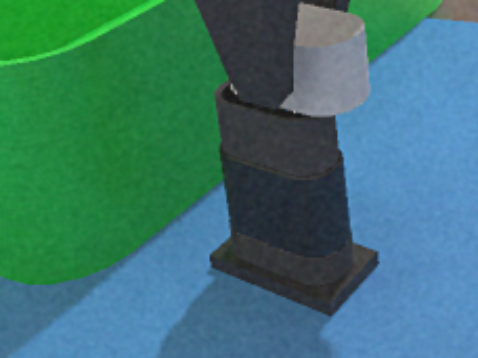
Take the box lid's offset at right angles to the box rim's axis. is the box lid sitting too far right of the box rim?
yes

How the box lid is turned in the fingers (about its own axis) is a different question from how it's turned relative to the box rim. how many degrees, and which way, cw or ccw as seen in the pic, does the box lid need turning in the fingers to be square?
13.6° ccw
